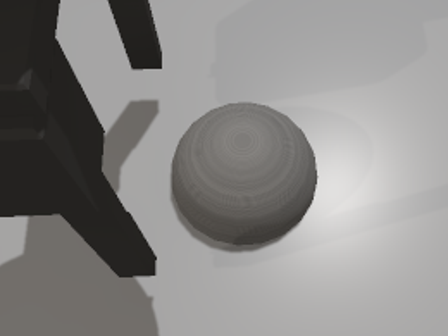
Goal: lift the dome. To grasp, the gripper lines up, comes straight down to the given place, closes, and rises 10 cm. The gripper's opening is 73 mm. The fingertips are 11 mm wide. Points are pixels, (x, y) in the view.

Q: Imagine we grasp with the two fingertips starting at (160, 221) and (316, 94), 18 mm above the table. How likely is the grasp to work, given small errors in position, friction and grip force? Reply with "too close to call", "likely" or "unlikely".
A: unlikely
